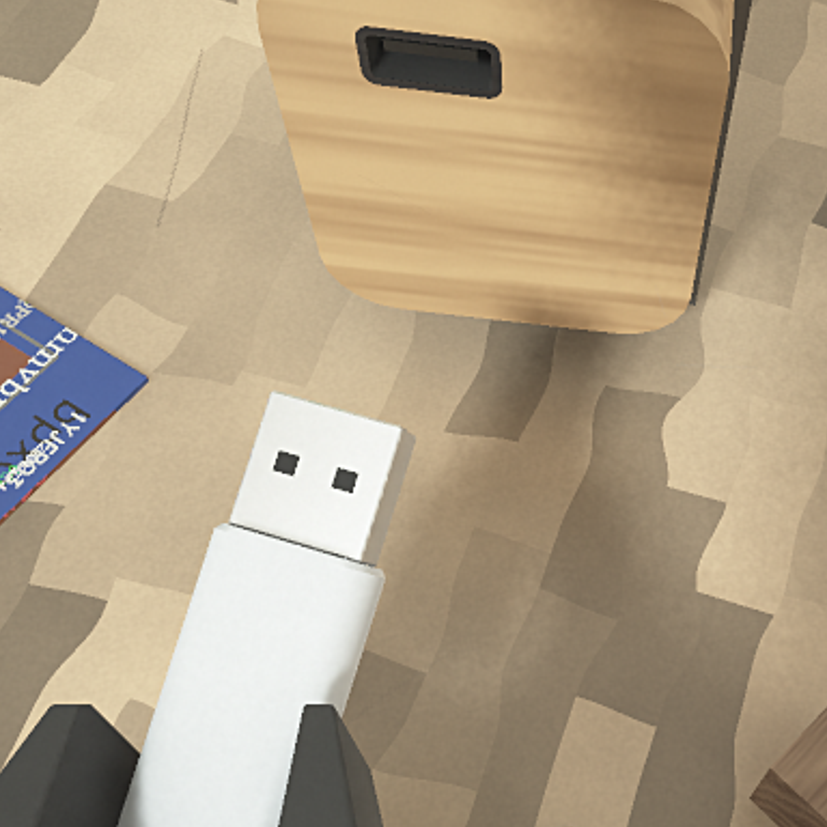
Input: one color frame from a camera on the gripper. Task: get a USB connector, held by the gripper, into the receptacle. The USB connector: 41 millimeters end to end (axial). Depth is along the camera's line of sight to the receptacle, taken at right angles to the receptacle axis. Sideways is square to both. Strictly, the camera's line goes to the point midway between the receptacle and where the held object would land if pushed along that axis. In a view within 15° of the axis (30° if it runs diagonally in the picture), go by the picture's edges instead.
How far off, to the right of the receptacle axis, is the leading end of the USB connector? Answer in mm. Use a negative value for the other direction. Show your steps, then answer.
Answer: Tip at [345, 413], receptacle at [430, 63]
Gap along the axis ≈ 43.0 mm
Pushed straight in, it lands at [426, 62]
Its miss has a component of 3.3 px to the left
Scale that way ≈ 10.19 px/mm
Offset = 3.3 / 10.19 = 0.3 mm
So: -0.3
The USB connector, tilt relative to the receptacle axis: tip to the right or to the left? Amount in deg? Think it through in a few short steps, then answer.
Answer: Tip at [345, 413]
30 mm back along its center line: [237, 751]
If it were straight, that would be at [267, 752]
The difference has a component of 31.7 px to the left
At about 13.27 px/mm, that's 31.7 / 13.27 = 2.4 mm
Its back end leans asin(2.4 / 30) = 5° that way, so its tip points to the right
So: right, 5 degrees
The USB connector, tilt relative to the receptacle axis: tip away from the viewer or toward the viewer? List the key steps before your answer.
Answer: If it were straight, the USB connector would be seen about 59° from end-on
It's seen about 84° from end-on
Its back end leans 84 - 59 = 25° away from the viewer, so its tip points toward the viewer
So: toward
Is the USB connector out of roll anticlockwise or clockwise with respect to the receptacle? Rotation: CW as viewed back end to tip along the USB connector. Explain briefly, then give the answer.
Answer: Across its tip, its midline runs from [281, 394] to [410, 431]
Matched to the receptacle, that would run from [278, 393] to [412, 432]
So it's rolled about 5° anticlockwise
So: anticlockwise
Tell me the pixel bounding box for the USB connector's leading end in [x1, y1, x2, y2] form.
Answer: [270, 388, 418, 436]
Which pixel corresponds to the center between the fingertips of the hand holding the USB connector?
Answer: [222, 732]
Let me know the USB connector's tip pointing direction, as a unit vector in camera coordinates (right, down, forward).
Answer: [0.28, -0.96, 0.07]
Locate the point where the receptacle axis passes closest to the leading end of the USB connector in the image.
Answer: [349, 414]
